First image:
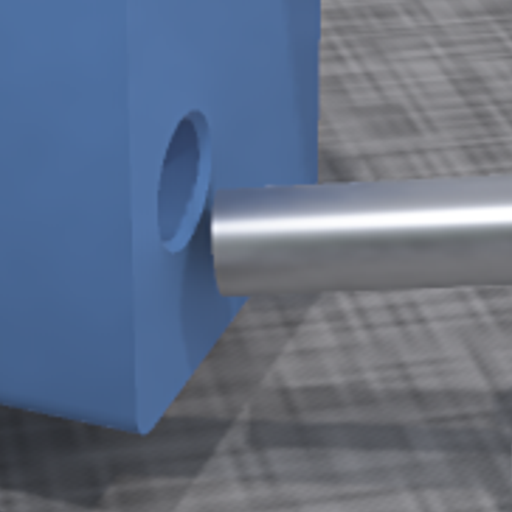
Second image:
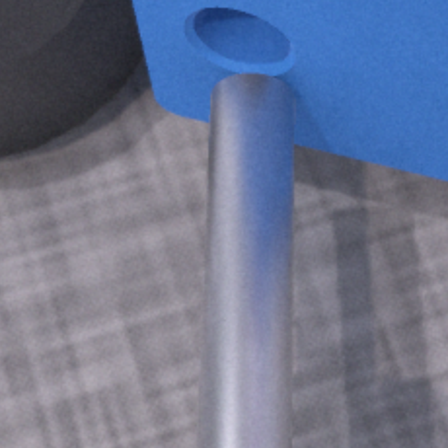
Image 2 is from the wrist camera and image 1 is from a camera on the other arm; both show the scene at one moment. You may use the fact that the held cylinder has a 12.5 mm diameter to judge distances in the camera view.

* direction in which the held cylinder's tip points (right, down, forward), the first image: [-0.99, 0.05, 0.15]
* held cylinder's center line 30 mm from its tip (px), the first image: (482, 231)
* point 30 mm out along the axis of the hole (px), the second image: (180, 233)
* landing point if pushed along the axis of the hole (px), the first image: (194, 238)
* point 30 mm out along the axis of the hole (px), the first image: (441, 224)
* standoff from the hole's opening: 3.4 mm
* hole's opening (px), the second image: (239, 43)
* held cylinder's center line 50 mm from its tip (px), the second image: (244, 417)
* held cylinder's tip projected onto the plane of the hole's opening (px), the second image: (258, 79)
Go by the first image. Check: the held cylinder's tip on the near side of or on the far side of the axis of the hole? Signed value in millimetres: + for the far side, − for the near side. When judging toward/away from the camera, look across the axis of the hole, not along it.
+6.6
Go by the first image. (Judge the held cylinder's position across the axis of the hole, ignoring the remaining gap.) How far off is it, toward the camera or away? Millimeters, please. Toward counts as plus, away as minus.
-6.6 mm
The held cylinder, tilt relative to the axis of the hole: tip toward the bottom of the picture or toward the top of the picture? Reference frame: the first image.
down
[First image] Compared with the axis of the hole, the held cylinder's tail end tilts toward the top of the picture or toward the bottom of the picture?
up
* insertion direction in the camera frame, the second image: [0.25, -0.93, 0.27]
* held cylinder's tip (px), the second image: (252, 99)
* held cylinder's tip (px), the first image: (221, 243)
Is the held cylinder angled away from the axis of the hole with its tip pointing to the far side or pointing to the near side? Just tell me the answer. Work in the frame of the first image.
near side
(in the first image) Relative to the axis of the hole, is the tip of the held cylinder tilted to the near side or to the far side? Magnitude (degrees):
near side, 9 degrees
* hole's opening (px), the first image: (185, 181)
